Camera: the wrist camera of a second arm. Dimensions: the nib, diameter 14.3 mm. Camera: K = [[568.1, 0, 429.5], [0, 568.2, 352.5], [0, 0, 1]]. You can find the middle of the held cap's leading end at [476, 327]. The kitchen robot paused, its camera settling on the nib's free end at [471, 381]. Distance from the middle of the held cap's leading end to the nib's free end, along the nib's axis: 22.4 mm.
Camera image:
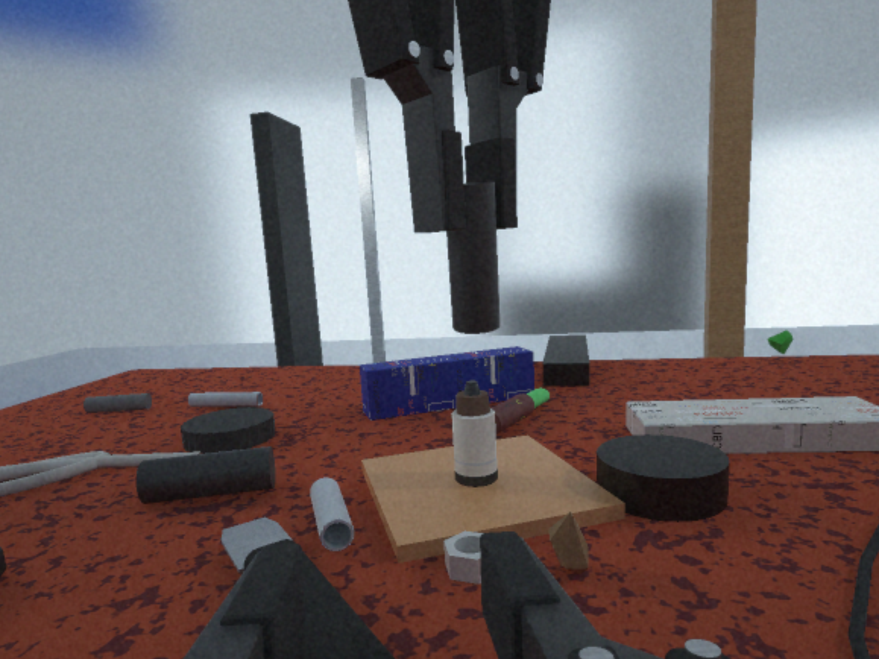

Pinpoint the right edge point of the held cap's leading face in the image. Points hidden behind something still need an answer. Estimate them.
[500, 326]

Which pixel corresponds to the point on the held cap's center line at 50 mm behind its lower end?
[469, 197]

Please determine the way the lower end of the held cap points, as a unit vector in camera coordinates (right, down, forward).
[0.08, 0.95, 0.31]

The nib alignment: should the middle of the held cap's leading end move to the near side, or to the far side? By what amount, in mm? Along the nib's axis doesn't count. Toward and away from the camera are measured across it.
Unclear from this view: somewhere between 8 mm to the near side and 3 mm to the far side. I'd look again from closer, or from another side.

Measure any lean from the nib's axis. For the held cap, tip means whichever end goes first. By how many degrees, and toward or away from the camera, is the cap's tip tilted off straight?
8 degrees, away from the camera.

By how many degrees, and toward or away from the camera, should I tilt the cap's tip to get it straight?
8 degrees, toward the camera.

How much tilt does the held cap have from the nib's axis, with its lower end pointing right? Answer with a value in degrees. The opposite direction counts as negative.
0

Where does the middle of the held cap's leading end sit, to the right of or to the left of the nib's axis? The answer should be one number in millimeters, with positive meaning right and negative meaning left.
3

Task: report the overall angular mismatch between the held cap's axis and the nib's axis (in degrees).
8 degrees
